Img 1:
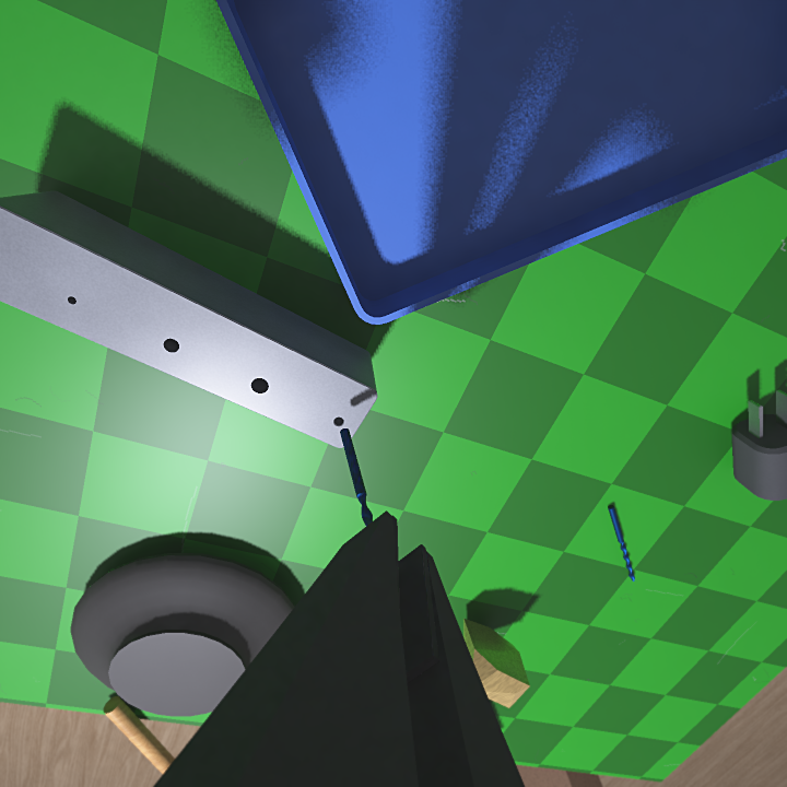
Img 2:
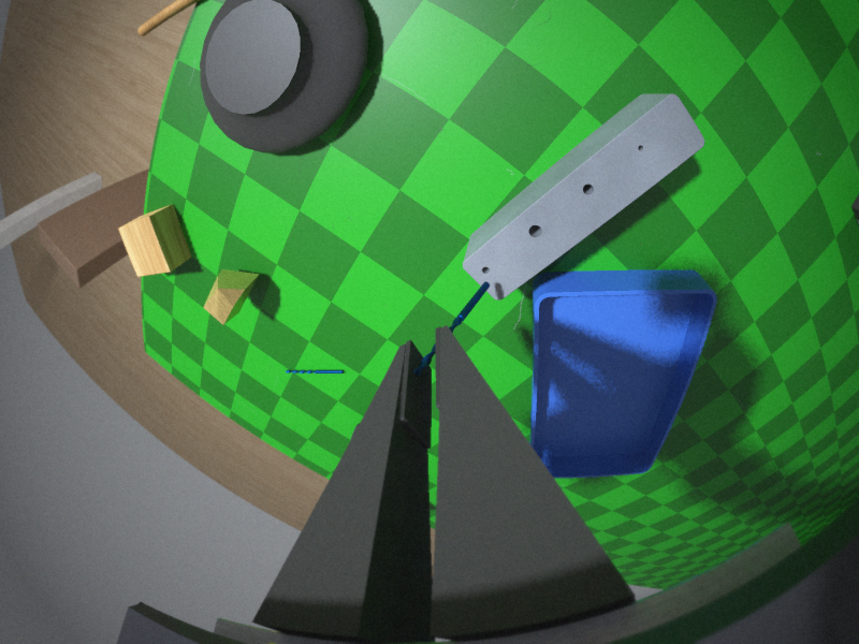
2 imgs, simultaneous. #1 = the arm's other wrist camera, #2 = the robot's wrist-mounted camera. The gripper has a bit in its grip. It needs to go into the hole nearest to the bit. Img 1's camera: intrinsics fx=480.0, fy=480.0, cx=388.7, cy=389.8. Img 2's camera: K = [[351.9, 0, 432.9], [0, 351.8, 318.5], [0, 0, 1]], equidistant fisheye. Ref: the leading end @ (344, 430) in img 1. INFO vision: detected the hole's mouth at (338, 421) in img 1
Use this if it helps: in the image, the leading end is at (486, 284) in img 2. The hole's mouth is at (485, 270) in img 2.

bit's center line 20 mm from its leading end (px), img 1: (357, 478)
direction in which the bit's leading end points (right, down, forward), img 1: [-0.26, -0.67, 0.69]
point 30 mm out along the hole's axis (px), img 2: (481, 304)
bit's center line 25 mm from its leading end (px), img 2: (461, 316)
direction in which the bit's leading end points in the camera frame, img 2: [0.50, -0.58, 0.65]
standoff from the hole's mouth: 9 mm
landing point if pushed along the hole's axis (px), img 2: (488, 275)
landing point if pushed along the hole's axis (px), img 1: (344, 417)
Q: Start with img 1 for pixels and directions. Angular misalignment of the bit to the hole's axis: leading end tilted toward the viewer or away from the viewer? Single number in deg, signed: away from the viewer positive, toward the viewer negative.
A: -17
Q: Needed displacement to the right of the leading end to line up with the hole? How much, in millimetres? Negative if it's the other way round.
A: -2
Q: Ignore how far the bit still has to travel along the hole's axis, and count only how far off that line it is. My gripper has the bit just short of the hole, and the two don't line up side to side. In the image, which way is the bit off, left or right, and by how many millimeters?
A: Right, 2 mm
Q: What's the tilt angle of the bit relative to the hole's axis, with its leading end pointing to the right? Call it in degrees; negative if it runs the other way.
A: -10
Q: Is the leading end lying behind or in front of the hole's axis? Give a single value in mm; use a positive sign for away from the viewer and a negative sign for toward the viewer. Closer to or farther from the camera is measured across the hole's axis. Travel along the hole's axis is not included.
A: -2
